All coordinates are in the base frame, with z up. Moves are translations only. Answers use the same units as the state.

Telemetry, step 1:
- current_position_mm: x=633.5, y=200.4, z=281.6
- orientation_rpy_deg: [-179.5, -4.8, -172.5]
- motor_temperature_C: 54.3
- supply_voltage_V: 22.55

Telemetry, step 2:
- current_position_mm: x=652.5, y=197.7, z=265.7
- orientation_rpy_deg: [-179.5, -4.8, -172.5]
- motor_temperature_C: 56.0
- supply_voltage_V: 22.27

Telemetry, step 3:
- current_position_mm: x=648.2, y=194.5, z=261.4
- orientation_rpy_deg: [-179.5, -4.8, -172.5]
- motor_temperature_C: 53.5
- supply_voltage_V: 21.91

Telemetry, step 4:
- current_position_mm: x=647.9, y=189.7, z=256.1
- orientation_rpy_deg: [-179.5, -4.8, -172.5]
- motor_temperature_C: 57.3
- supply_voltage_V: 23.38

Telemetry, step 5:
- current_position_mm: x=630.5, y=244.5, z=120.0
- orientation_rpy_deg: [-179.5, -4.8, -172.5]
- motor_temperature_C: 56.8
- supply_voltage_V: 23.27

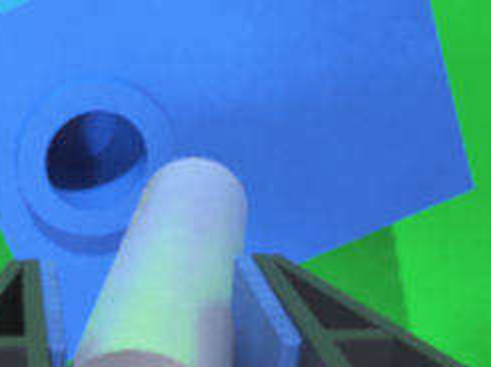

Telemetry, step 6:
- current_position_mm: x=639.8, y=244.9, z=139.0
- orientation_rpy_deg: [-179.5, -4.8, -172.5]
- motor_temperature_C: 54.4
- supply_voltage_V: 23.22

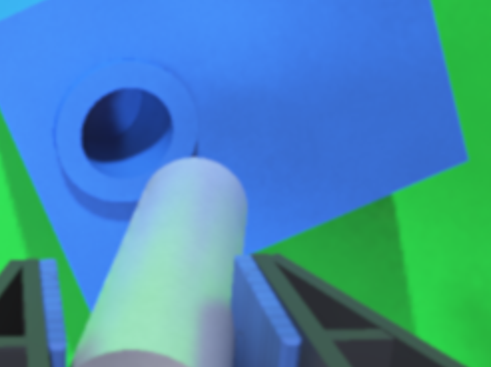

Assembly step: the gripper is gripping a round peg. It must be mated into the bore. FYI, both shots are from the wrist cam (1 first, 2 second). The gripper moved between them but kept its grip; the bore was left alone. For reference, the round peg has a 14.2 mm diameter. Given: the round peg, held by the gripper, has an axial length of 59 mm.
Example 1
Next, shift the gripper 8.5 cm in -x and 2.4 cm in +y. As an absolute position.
x=554.8, y=268.9, z=139.0
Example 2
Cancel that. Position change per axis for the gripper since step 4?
x=-8.1, y=55.2, z=-117.1
